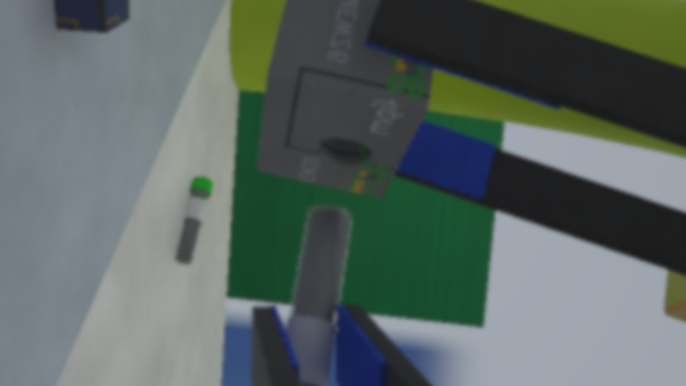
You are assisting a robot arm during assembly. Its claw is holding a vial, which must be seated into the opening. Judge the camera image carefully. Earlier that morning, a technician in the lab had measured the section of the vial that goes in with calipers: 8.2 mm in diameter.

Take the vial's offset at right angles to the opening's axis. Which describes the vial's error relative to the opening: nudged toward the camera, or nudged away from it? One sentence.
It's nudged away from the camera.
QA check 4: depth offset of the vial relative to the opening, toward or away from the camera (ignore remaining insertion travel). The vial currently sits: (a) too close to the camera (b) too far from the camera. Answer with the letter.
b
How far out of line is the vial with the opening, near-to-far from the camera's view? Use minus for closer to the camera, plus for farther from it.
+1.3 mm
